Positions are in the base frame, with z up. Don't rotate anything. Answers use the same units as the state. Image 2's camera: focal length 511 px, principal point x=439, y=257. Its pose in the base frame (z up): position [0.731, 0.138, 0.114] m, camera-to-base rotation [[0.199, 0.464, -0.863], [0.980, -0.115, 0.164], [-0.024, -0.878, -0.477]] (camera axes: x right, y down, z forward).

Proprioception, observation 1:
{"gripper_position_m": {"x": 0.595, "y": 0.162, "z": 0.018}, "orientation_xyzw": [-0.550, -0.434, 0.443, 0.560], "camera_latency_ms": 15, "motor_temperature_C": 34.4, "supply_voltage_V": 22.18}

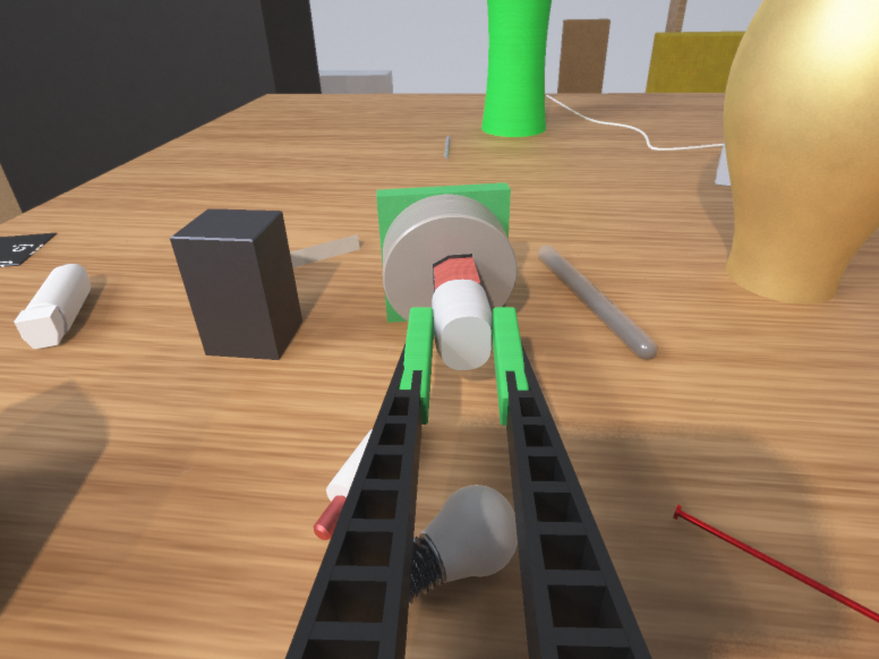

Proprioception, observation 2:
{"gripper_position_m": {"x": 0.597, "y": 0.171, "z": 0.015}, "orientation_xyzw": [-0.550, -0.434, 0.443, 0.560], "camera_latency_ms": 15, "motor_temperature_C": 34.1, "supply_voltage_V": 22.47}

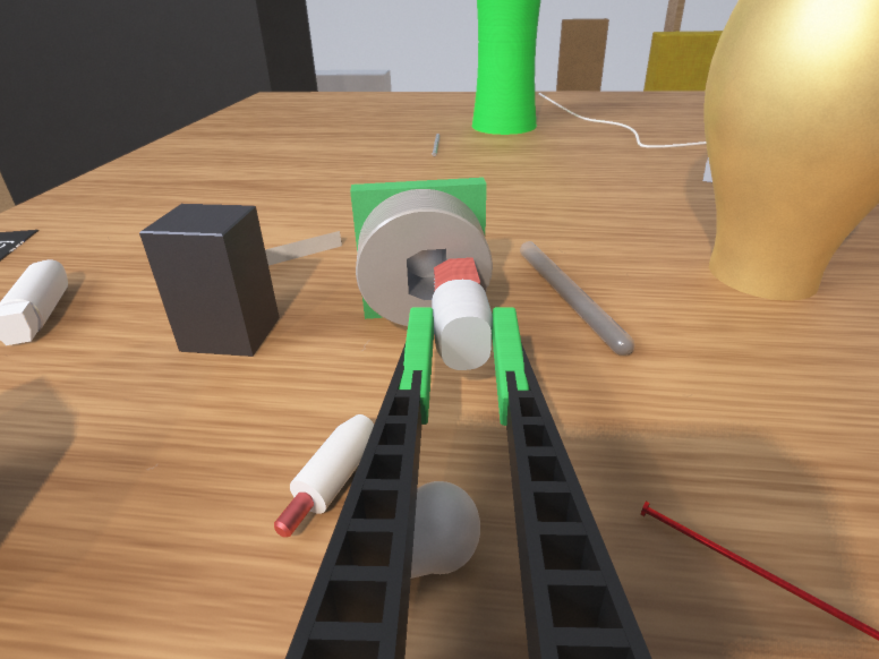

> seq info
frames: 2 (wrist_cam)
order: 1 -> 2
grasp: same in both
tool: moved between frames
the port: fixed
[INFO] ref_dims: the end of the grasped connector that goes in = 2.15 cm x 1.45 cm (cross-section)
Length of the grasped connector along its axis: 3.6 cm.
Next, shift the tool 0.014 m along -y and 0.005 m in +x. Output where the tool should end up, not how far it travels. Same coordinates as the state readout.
{"x": 0.602, "y": 0.157, "z": 0.015}
